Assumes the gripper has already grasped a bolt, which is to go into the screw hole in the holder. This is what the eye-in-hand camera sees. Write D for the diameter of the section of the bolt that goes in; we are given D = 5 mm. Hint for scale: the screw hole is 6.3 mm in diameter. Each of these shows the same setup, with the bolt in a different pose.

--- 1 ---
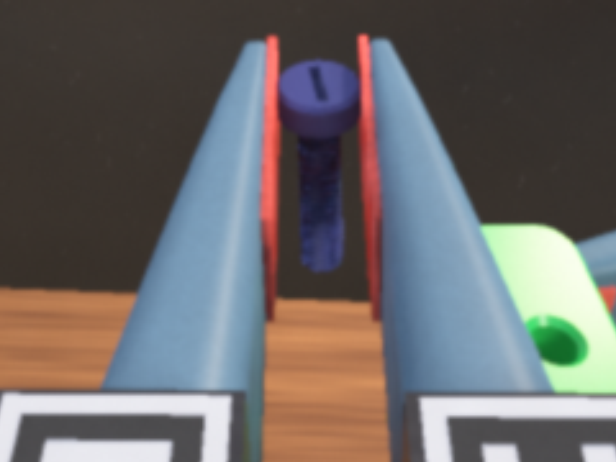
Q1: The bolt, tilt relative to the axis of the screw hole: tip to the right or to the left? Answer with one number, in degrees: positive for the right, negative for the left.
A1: 9
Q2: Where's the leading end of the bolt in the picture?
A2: [321, 257]
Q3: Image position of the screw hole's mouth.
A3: [555, 340]

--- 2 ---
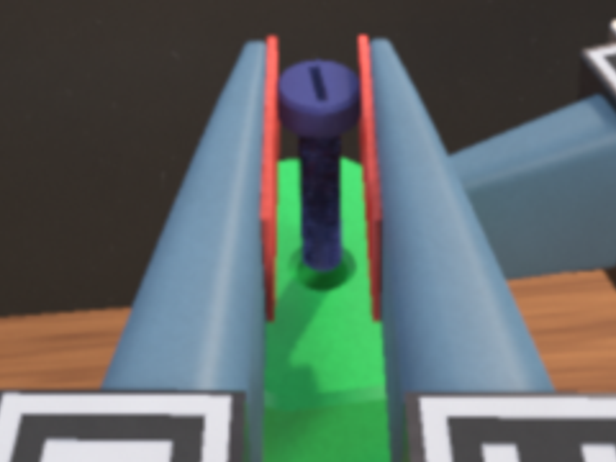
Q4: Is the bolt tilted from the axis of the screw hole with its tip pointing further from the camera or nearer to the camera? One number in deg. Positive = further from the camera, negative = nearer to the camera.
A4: 0
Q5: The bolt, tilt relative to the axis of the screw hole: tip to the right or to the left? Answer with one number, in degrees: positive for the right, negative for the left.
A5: 0
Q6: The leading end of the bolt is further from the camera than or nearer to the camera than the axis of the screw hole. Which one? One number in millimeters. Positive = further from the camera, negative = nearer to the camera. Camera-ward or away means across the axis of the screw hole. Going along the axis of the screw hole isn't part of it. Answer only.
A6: 0
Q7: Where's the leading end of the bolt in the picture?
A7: [321, 257]
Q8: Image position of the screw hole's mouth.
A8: [322, 265]

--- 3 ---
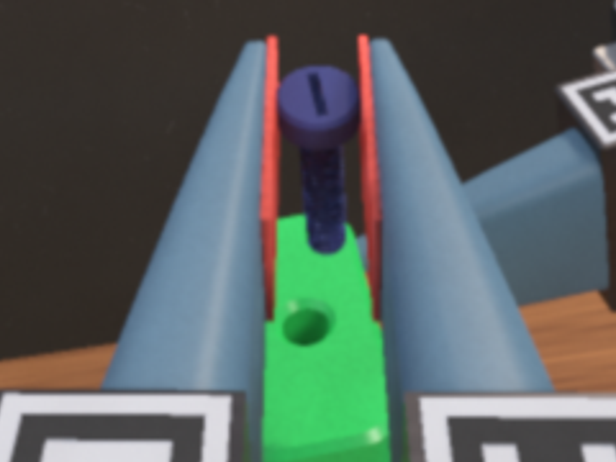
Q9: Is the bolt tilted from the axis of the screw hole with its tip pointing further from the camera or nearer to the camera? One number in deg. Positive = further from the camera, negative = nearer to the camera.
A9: 10
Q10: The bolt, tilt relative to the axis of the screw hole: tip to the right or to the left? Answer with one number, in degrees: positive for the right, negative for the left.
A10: -3
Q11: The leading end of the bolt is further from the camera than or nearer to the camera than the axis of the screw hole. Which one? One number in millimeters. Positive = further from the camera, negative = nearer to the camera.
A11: -2
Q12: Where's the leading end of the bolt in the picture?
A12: [326, 239]
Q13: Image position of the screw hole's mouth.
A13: [305, 321]

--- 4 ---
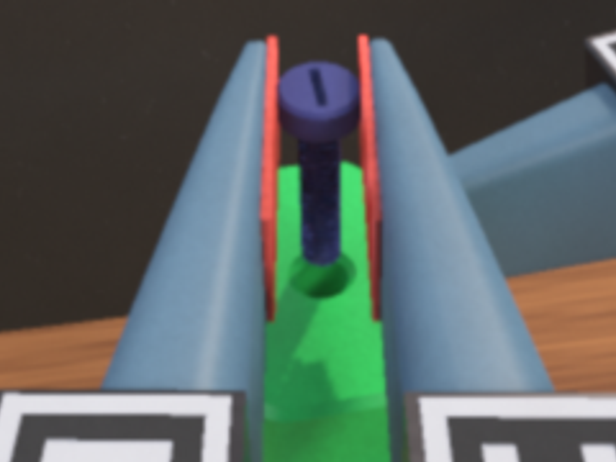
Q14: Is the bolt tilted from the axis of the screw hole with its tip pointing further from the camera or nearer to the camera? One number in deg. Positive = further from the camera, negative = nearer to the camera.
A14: 3
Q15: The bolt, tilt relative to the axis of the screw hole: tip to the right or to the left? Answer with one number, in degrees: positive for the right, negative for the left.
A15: -4
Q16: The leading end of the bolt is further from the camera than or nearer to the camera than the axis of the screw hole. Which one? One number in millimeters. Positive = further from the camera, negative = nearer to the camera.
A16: 2
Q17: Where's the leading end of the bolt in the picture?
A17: [321, 251]
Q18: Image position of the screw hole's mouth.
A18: [322, 273]

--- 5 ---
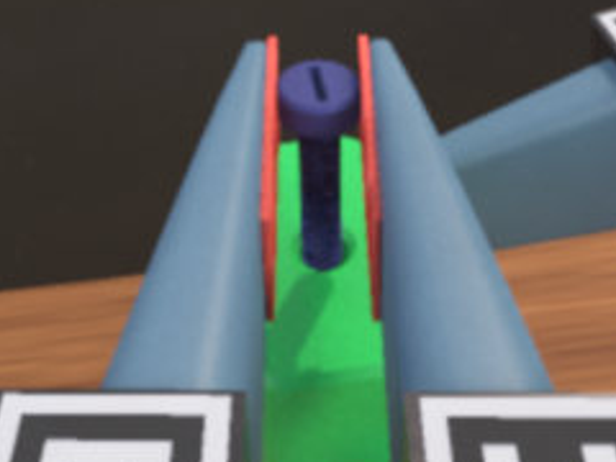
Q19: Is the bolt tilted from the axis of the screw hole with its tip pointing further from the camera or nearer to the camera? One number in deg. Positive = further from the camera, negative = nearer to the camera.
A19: -2
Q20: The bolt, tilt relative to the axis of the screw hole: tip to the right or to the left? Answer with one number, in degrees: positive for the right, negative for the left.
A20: -5
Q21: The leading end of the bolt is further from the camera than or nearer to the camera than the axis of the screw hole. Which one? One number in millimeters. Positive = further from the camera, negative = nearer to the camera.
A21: -4
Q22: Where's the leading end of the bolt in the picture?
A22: [321, 257]
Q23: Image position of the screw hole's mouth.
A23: [323, 246]

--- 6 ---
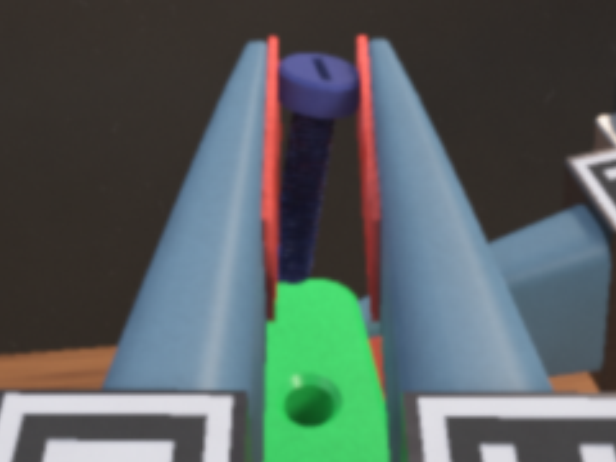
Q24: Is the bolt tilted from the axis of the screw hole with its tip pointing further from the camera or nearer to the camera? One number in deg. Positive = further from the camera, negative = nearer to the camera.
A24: -14
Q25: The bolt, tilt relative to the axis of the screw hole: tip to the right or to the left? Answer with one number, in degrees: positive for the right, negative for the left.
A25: -10
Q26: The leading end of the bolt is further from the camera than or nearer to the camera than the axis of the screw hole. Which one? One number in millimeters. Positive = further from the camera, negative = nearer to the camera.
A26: 0
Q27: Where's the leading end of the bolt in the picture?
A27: [288, 273]
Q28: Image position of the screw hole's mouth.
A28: [309, 400]

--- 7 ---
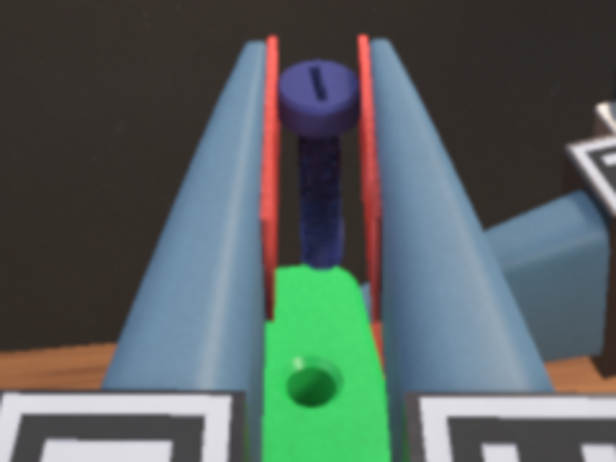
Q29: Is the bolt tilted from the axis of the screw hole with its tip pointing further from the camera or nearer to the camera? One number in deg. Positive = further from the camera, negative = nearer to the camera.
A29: 0
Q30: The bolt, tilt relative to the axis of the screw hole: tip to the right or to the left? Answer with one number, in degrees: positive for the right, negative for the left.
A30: 0
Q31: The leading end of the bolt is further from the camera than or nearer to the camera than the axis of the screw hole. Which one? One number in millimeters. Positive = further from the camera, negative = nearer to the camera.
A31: 2
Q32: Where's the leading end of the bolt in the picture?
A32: [321, 257]
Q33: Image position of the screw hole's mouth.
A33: [310, 381]
